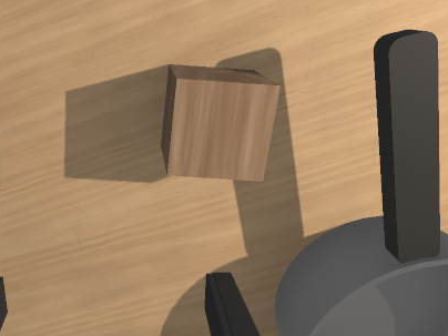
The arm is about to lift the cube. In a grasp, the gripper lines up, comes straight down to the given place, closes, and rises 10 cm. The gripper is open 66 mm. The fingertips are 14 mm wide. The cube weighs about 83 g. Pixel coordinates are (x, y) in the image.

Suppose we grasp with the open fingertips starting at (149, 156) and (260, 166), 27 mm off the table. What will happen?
It's held firmly, and lifts cleanly.
